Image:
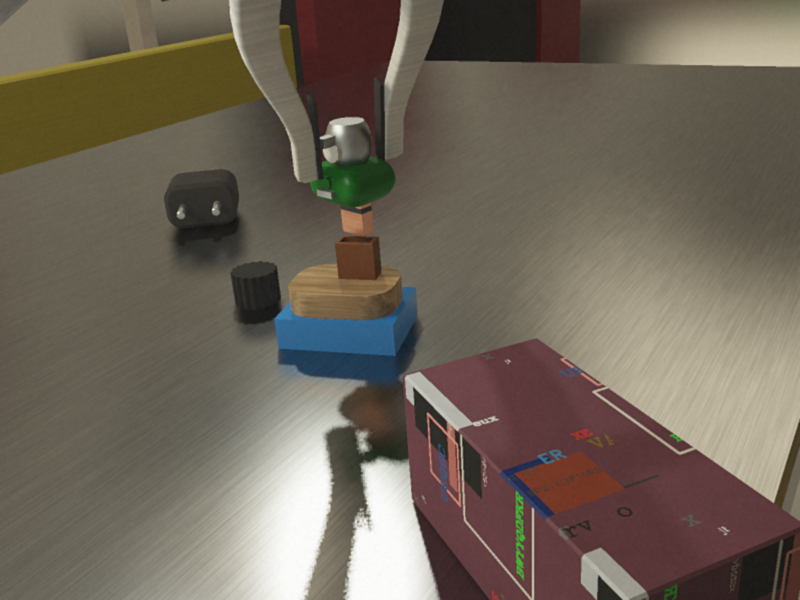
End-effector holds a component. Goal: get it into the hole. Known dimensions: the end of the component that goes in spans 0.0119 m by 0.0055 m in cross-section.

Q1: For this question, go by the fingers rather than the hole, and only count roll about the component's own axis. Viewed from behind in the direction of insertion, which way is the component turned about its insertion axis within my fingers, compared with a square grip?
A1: Anticlockwise
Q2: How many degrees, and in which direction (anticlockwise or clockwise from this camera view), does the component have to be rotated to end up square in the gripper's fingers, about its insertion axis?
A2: 25°, clockwise
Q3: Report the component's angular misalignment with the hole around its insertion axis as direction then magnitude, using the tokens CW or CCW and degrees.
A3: CW 30
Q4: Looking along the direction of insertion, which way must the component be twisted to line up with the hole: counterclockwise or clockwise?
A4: counterclockwise
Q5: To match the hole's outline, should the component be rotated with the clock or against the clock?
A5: against
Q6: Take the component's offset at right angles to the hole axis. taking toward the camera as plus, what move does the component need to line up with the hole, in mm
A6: +2.5 mm
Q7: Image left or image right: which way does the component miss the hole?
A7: Image right
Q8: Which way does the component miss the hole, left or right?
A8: right
